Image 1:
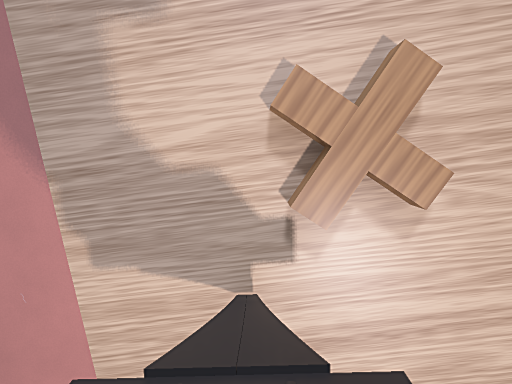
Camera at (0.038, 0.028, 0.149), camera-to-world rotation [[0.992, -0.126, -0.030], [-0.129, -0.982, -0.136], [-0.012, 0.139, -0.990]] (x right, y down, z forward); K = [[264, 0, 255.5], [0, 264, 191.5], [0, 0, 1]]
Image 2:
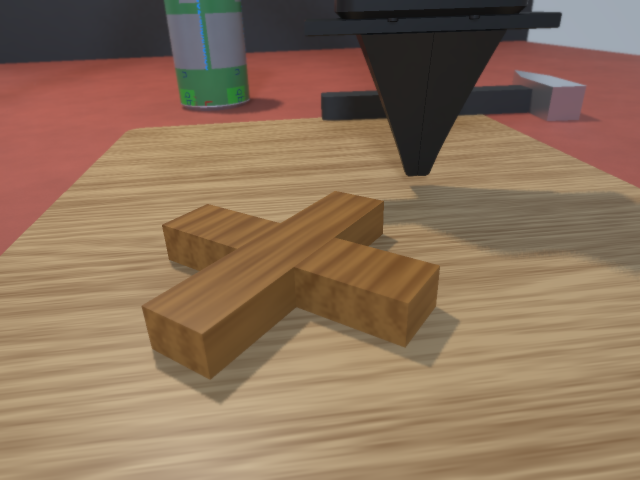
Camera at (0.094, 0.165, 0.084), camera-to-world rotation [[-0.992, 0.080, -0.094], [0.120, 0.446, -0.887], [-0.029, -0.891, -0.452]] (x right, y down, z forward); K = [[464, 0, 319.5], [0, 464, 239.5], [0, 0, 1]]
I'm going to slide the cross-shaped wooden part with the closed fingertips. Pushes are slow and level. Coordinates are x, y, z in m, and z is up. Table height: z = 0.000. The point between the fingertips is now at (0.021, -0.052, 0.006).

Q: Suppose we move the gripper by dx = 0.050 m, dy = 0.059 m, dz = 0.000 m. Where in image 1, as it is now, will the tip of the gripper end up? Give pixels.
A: (323, 187)

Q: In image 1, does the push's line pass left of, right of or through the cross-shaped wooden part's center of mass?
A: Through it

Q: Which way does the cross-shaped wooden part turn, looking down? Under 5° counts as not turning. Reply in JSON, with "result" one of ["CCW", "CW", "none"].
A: {"result": "none"}
